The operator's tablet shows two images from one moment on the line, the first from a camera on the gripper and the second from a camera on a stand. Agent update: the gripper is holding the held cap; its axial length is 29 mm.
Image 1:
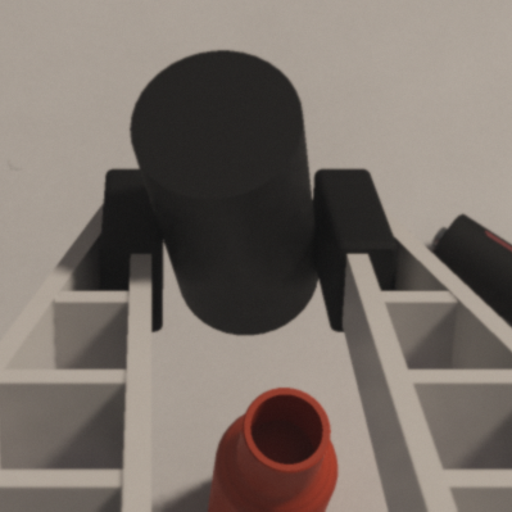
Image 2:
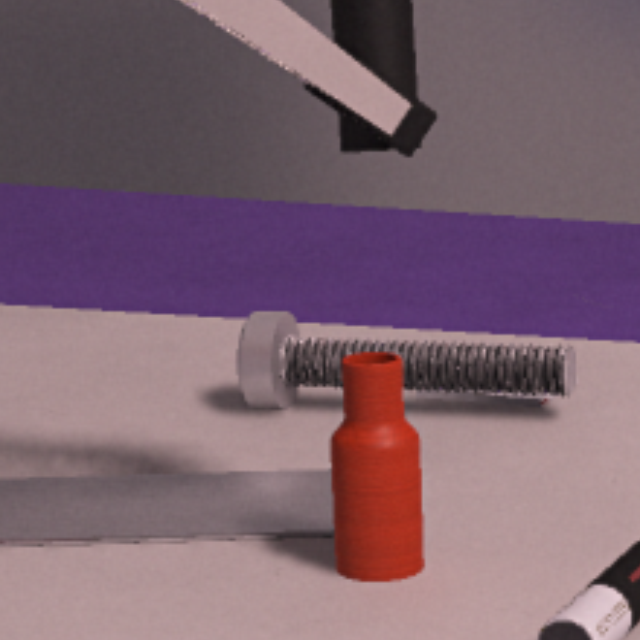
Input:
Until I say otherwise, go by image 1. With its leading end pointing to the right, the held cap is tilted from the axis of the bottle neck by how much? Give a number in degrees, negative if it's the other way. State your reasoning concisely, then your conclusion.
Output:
Leading end at [248, 270]
20 mm back along its center line: [227, 174]
If it were straight, that would be at [262, 174]
The difference has a component of 34.8 px to the left
At about 11.43 px/mm, that's 34.8 / 11.43 = 3.0 mm
Its top leans asin(3.0 / 20) = 9° that way, so its leading end points to the right
So: 9
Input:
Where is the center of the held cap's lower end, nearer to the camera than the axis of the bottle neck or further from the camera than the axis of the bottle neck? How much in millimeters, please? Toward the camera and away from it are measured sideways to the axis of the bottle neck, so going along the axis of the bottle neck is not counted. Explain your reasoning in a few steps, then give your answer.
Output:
Image 1: leading end at [248, 270], bottle neck at [286, 428]
Image 2: leading end at [381, 150], bottle neck at [371, 358]
Let g be the gap along the axis, d the offset away from image 1's camera, and s the offset to the right in image 1
s ≈ -7.8 mm
In image 1 it looks 13.9 mm out along the axis: 0.33 g + 0.94 d + 0.07 s = 13.9
In image 2 it looks 36.6 mm out along the axis: 0.97 g - 0.01 d - 0.23 s = 36.6
Solving: g = 35.9 mm, d = 2.8 mm
So: further, 2.8 mm
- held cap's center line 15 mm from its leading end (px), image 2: [375, 63]
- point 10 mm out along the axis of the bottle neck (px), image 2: [369, 303]
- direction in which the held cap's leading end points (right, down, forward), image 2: [0.05, 0.98, 0.19]
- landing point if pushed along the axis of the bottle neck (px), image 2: [388, 348]
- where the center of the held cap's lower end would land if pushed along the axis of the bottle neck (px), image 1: [229, 392]
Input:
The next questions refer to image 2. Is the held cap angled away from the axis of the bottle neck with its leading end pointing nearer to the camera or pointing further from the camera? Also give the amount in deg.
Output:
nearer, 9 degrees
